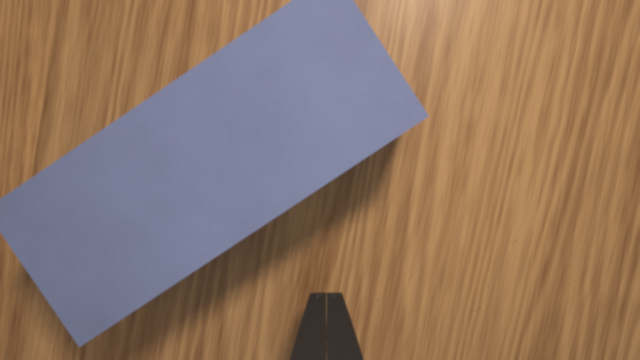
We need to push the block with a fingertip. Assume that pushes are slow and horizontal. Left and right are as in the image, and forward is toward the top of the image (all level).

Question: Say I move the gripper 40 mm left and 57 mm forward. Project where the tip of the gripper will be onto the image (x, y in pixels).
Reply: (227, 165)

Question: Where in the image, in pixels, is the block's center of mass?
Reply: (220, 163)

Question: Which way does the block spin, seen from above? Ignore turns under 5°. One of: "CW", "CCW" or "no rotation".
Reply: no rotation

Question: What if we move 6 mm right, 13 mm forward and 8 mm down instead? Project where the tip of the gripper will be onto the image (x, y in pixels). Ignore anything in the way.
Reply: (339, 268)

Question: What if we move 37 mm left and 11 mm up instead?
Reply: (228, 316)
